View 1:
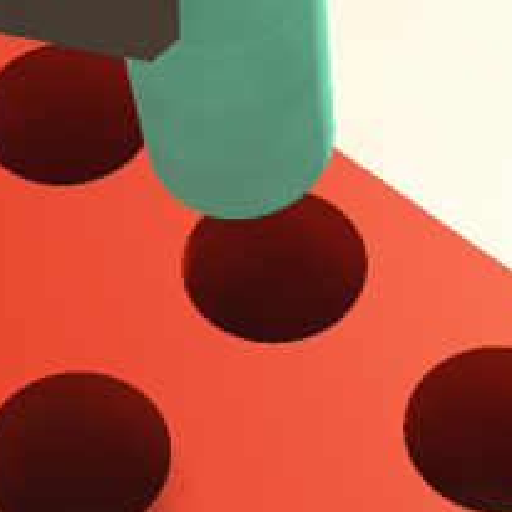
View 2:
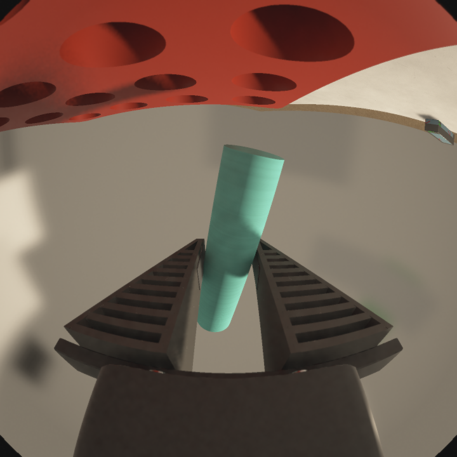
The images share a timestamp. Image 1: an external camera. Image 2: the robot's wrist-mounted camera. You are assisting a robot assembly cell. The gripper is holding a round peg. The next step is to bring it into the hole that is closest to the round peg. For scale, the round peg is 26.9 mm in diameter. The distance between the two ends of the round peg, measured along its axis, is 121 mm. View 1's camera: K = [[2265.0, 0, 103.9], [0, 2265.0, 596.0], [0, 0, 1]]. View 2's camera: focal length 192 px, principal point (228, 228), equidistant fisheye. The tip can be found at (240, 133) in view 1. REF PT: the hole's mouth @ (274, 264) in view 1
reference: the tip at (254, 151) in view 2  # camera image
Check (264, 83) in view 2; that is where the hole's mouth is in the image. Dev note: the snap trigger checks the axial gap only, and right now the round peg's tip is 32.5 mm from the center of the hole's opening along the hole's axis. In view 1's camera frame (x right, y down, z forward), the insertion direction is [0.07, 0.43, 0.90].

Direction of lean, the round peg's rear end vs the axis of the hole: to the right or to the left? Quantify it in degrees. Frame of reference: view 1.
Left, 4 degrees
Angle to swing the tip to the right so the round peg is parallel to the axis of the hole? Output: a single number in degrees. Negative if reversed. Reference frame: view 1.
-4
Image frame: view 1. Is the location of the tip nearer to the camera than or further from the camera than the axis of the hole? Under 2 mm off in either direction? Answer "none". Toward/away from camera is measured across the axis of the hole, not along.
none
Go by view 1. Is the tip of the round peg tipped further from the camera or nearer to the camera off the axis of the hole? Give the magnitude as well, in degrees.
Further, 8 degrees
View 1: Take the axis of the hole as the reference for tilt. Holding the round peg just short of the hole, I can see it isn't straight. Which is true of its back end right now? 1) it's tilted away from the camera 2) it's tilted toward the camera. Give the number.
2
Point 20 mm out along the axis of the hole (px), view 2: (261, 124)
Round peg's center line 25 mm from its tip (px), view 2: (242, 202)
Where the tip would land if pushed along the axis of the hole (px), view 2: (258, 80)
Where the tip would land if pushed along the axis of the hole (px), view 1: (242, 263)
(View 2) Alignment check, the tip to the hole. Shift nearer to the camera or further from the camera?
Further
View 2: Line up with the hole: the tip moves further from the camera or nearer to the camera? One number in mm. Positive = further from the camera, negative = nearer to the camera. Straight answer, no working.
4.2
